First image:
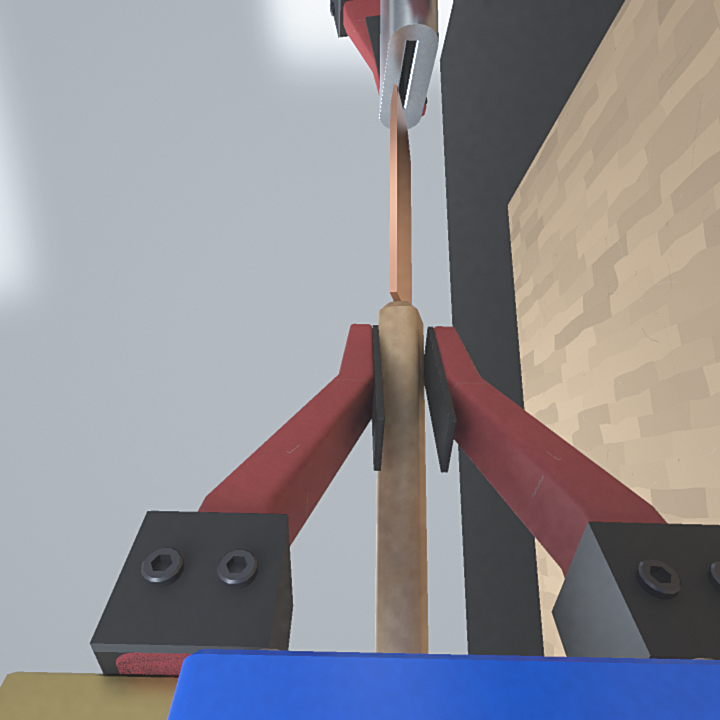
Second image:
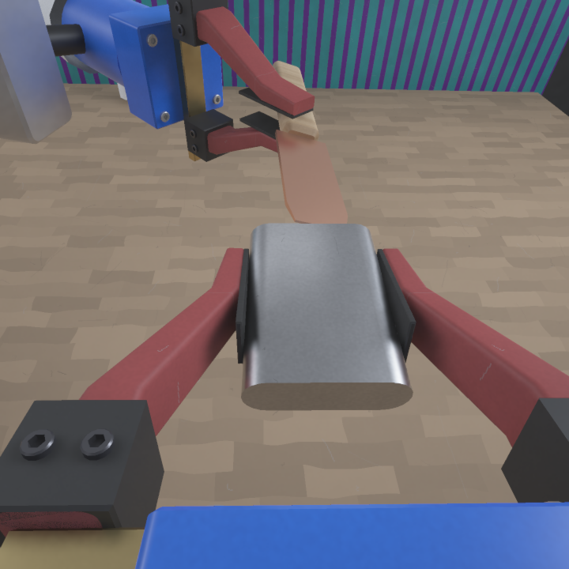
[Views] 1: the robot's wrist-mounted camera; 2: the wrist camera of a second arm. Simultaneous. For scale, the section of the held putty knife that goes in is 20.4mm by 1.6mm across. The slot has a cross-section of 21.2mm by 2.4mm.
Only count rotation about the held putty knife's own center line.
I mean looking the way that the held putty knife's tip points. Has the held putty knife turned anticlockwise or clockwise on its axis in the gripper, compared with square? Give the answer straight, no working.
anticlockwise

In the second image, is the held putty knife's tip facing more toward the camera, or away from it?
toward

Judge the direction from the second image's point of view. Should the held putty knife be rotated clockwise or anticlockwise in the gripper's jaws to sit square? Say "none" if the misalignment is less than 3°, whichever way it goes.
anticlockwise

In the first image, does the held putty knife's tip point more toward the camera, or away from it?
away

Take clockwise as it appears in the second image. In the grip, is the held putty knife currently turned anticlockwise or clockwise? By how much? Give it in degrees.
16° clockwise

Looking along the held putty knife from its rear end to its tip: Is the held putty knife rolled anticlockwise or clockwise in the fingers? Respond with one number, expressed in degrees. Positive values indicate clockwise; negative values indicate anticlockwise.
-16
